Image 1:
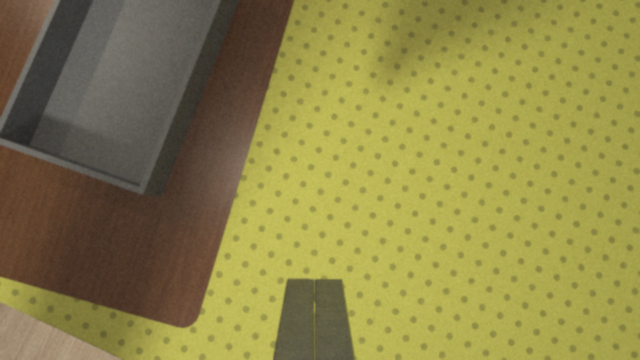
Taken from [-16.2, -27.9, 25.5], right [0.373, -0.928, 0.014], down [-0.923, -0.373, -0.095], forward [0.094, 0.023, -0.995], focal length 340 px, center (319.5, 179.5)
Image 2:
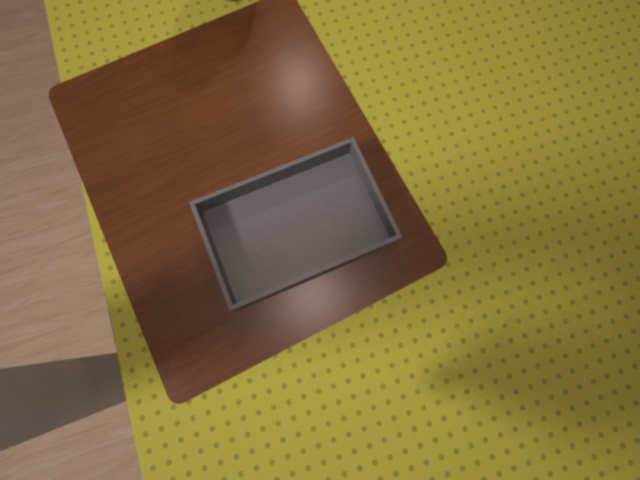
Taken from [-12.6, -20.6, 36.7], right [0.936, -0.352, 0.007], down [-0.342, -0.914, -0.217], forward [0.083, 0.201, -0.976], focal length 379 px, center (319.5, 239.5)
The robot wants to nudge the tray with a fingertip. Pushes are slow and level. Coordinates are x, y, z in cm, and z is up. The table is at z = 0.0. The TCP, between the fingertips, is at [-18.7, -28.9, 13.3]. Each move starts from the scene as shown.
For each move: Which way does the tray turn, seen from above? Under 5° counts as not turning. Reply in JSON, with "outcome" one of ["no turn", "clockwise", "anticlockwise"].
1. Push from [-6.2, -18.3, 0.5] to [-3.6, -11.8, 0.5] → {"outcome": "anticlockwise"}
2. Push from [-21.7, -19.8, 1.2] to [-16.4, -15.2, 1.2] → {"outcome": "clockwise"}
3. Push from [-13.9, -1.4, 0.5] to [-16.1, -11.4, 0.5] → {"outcome": "anticlockwise"}
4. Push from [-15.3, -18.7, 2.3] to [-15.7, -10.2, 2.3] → {"outcome": "clockwise"}
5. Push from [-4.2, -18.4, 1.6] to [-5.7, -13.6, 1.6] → {"outcome": "anticlockwise"}
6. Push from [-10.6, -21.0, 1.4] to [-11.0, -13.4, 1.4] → {"outcome": "no turn"}
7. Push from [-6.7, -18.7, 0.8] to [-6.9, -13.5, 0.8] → {"outcome": "anticlockwise"}
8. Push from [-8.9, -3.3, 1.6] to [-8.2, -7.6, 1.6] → {"outcome": "clockwise"}
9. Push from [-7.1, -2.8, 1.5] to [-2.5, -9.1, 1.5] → {"outcome": "clockwise"}
